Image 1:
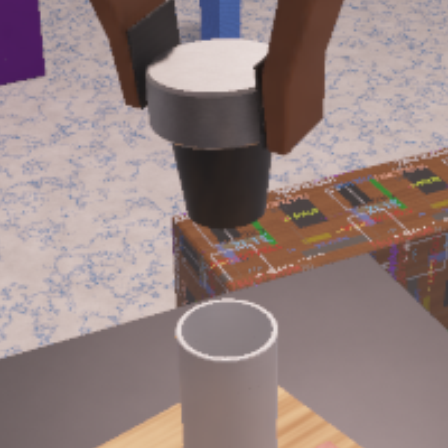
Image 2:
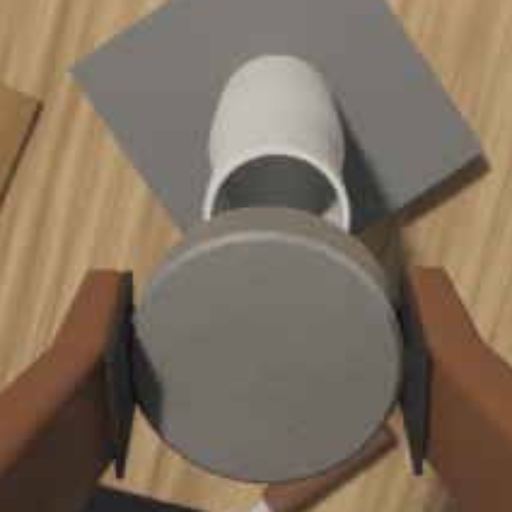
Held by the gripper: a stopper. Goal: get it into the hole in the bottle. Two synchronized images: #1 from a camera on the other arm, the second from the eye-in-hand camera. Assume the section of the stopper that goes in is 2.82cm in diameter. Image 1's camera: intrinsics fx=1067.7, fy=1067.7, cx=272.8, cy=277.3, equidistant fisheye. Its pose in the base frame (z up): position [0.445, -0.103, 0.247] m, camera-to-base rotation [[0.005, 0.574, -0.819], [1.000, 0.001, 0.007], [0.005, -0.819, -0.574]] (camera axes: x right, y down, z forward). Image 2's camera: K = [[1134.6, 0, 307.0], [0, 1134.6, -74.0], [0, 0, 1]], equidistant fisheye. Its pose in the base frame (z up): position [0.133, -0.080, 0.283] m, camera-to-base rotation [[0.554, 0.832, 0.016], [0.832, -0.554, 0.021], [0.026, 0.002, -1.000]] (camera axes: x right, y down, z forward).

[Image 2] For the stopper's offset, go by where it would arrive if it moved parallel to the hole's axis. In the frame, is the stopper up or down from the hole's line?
It's up from the line in the frame.
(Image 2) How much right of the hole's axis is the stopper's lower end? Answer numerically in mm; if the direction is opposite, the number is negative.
0.0
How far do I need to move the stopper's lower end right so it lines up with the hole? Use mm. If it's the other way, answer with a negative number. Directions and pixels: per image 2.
0.0
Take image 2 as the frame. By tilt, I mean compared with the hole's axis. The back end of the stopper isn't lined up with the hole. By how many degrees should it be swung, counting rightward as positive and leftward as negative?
+2°
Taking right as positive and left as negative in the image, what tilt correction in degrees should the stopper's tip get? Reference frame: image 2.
-2°
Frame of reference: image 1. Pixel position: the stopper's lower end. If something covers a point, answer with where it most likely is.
(226, 208)
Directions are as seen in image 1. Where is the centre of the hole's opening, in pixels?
(226, 328)
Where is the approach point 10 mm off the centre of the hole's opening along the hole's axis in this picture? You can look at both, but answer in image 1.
(226, 302)
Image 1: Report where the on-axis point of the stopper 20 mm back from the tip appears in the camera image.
(222, 146)
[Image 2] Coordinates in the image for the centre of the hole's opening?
(276, 218)
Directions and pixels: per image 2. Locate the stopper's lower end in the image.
(276, 272)
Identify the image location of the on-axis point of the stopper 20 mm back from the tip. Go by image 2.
(271, 309)
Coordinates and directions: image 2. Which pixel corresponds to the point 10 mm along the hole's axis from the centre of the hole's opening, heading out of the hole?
(276, 230)
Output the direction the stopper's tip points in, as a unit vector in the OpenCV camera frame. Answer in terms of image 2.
[0.01, 0.00, 1.00]
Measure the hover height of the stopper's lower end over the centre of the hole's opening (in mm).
42.5
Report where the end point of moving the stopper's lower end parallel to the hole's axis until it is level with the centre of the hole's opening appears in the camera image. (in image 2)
(276, 212)
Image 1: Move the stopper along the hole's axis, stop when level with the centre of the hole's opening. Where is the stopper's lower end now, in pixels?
(229, 326)
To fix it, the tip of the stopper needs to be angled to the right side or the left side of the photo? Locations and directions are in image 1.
It needs to be angled to the left side.
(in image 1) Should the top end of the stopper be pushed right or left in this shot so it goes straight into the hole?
Right.
